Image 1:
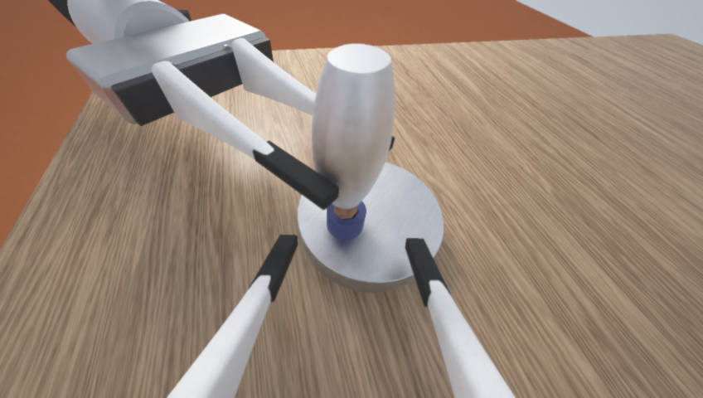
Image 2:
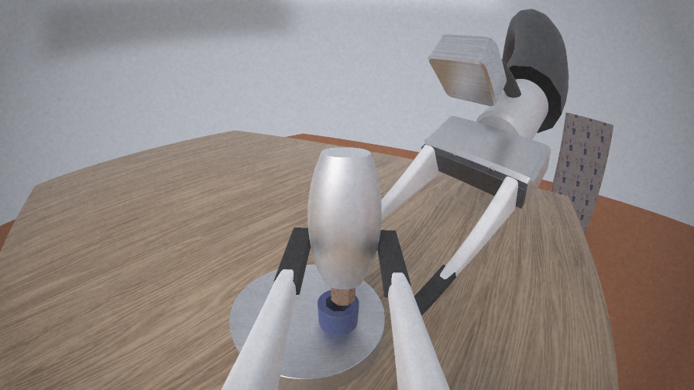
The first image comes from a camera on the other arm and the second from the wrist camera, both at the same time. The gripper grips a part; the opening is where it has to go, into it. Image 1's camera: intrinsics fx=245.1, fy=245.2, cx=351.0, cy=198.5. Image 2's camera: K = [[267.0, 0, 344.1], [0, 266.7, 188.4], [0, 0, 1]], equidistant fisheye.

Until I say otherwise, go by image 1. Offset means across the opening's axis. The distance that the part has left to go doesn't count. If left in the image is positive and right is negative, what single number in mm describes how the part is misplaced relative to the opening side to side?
+1 mm
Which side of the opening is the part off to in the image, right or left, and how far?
Left, 1 mm
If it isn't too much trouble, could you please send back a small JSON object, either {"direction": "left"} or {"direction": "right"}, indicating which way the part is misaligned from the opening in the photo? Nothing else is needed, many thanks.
{"direction": "left"}
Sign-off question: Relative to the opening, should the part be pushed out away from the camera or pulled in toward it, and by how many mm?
Out away from the camera, 3 mm
